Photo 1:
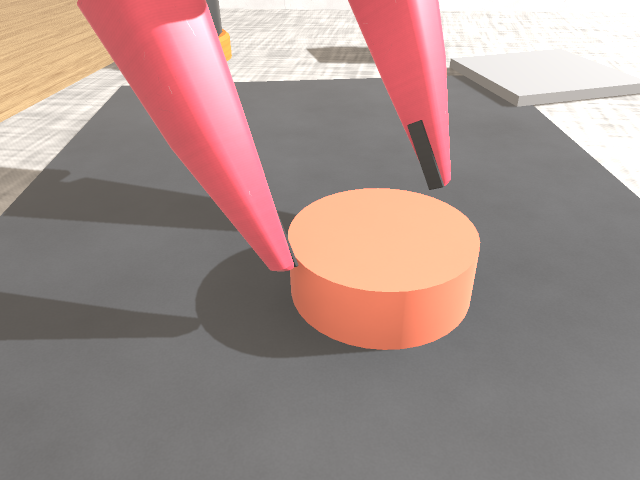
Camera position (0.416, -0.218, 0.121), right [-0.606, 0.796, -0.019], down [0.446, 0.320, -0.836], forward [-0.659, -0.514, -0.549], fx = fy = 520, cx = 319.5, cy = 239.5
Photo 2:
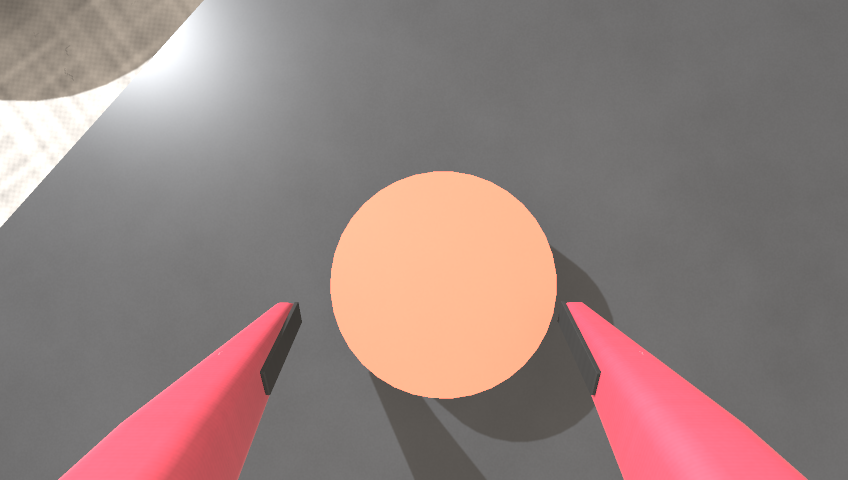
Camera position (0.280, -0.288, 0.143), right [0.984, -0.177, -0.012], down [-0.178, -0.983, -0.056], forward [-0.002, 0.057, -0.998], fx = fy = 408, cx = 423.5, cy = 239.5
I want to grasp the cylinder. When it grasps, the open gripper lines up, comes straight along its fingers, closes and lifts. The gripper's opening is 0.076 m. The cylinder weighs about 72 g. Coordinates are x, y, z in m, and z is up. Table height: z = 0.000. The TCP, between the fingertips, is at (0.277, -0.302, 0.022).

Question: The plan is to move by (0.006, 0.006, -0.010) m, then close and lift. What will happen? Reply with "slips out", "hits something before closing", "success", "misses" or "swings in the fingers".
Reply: success
